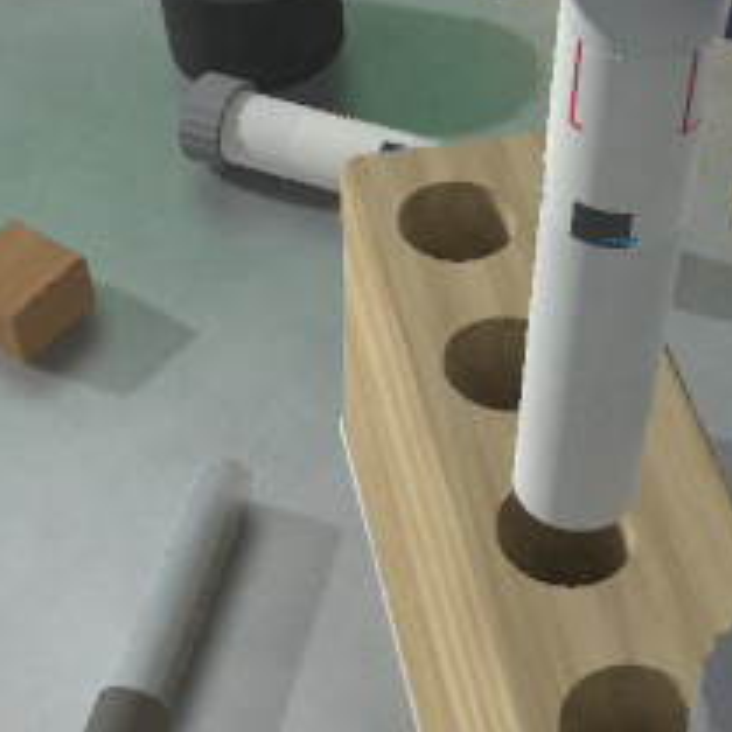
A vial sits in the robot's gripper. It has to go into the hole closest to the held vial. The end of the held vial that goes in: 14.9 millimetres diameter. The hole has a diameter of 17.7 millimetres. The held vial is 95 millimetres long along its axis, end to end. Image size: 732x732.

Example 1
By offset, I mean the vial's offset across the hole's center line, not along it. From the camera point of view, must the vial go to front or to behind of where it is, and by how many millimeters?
To behind, 2.4 mm

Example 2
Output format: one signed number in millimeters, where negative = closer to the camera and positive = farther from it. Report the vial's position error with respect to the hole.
-2.4
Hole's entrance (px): (565, 530)
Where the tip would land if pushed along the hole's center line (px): (566, 545)
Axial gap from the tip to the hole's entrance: 11.8 mm
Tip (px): (574, 486)
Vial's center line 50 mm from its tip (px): (618, 175)
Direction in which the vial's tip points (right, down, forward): [-0.01, 0.70, 0.72]
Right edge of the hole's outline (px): (635, 540)
